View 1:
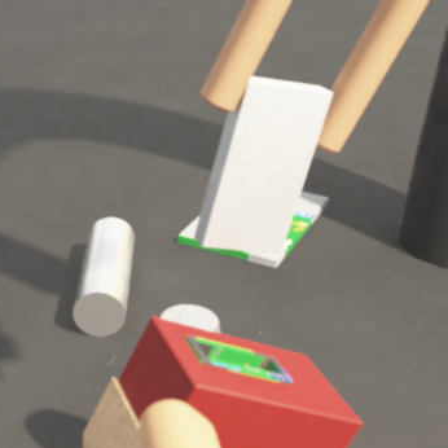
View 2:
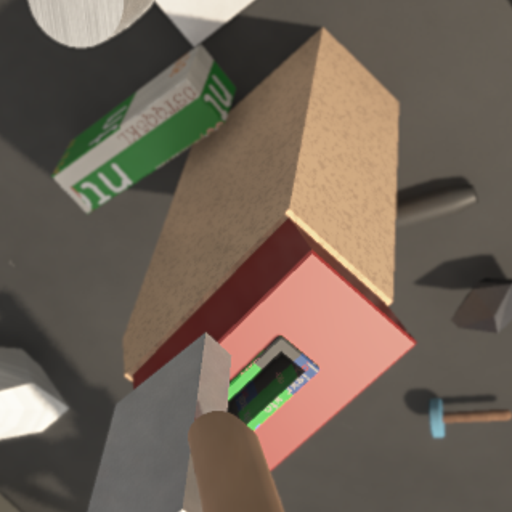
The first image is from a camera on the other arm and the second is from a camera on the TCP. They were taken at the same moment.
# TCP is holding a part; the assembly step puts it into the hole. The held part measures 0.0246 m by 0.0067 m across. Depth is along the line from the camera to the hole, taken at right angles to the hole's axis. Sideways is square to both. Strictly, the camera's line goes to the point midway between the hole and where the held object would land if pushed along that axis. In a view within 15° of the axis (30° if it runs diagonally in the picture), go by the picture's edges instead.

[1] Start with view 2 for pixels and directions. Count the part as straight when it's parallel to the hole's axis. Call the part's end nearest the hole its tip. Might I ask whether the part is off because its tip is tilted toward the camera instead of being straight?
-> Yes
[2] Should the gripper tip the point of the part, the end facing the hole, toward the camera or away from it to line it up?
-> Away from it
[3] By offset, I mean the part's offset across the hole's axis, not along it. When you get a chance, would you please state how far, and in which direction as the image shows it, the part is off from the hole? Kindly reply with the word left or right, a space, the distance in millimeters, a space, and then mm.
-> left 14.6 mm
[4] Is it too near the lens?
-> Yes
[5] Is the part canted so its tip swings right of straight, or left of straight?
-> Right
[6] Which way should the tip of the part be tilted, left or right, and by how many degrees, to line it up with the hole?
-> Left, 12 degrees
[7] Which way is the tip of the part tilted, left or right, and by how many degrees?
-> Right, 12 degrees
